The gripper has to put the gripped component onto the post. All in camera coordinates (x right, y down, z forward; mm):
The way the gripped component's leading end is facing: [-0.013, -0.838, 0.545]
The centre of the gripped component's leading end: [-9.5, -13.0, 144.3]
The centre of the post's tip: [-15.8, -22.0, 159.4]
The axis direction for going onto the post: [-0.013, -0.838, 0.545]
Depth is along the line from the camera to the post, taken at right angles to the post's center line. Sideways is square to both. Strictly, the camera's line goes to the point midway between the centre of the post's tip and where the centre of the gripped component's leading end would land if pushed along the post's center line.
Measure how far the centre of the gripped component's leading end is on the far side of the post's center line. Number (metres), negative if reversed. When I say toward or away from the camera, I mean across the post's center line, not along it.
-0.0084

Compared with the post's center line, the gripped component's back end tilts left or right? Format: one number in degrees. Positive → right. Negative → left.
0

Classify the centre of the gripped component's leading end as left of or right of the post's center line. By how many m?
right, 0.0053 m
